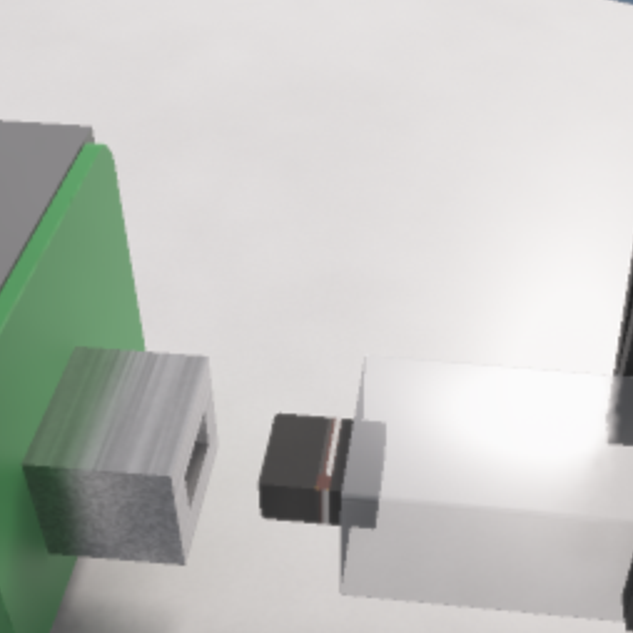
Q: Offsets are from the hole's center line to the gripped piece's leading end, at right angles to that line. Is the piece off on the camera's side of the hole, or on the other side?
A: the camera's side
